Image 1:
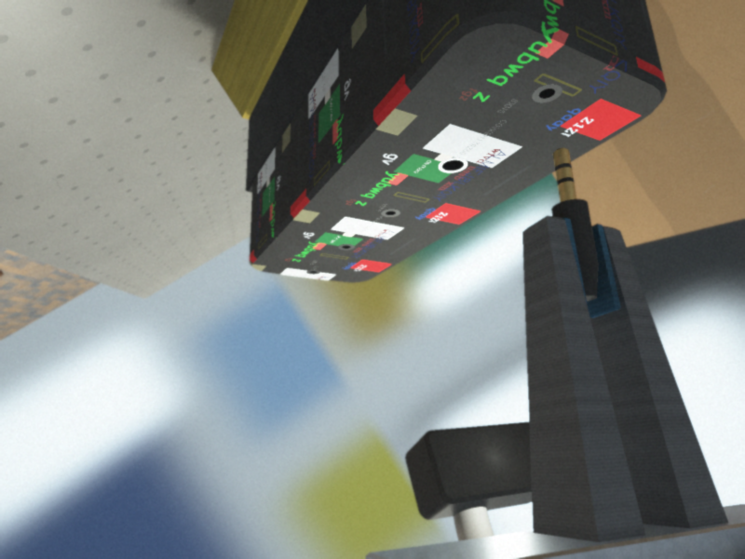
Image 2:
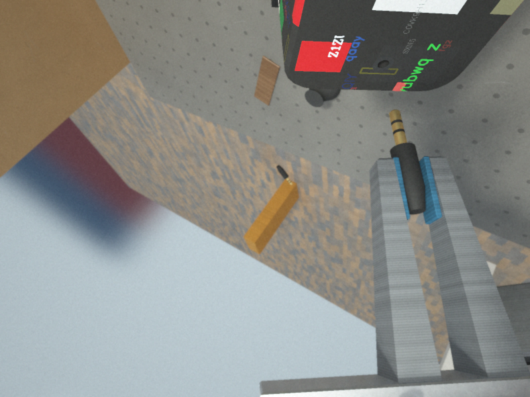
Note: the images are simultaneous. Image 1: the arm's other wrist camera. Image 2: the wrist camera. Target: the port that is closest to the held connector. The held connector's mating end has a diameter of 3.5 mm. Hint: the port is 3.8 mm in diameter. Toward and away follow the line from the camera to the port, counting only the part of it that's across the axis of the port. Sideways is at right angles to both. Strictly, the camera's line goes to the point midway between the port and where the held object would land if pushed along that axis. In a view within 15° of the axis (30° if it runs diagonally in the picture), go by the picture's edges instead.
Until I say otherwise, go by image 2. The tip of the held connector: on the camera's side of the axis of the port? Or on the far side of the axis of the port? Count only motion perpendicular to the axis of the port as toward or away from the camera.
Far side
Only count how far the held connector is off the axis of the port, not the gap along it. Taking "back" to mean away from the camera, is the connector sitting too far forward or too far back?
too far back
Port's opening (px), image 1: [547, 93]
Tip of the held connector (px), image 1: [560, 150]
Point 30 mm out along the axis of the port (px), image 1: [564, 205]
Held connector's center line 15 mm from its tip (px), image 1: [570, 210]
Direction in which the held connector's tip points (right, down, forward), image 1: [-0.03, -0.95, 0.30]
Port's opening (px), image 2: [383, 64]
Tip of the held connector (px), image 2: [394, 111]
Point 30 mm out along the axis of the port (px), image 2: [400, 140]
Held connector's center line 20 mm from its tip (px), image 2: [406, 165]
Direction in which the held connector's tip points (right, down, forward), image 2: [-0.05, -0.92, 0.38]
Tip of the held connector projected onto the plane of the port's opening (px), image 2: [384, 69]
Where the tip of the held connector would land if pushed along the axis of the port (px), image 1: [550, 85]
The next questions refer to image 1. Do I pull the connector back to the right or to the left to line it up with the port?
left
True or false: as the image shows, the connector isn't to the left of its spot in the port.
True
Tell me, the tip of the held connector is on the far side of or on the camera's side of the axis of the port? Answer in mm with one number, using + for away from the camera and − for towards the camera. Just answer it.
-2.7
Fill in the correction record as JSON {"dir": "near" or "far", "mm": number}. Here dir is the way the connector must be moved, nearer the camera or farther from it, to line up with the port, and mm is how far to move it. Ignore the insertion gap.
{"dir": "far", "mm": 2.7}
